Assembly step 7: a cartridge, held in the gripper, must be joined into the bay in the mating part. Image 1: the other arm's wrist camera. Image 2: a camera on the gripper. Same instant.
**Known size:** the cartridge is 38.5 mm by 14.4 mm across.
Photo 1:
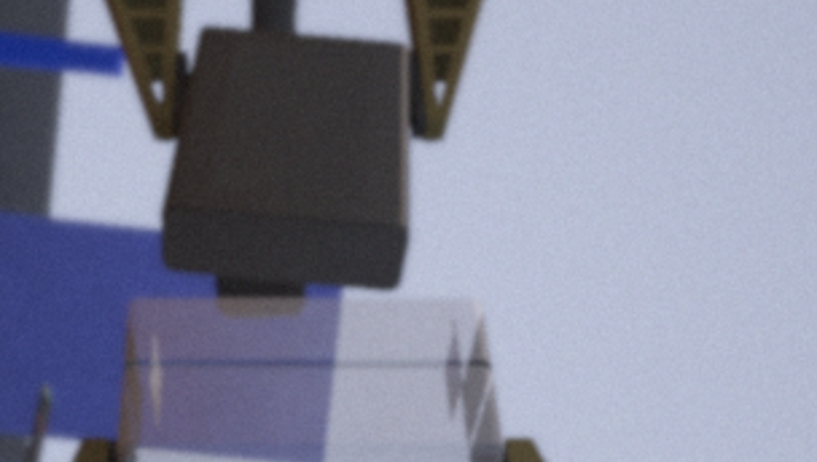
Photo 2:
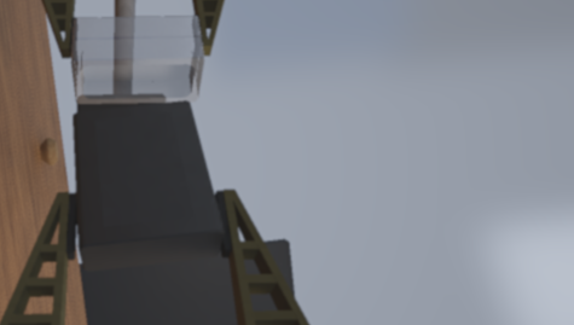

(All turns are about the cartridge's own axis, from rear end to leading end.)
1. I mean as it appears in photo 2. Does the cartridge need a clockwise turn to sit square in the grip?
Yes
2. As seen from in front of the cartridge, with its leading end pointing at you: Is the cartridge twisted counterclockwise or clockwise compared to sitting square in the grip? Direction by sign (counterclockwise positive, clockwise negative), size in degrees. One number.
-2.5
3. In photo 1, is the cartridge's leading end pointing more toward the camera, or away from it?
Toward
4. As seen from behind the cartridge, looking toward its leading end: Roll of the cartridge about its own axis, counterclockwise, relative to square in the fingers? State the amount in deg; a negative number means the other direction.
2.5
